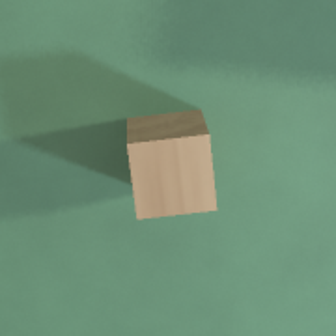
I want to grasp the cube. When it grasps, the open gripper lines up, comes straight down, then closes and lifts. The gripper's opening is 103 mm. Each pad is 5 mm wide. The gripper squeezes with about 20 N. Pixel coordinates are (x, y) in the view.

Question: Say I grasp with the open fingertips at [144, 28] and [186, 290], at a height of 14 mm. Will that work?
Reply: Yes
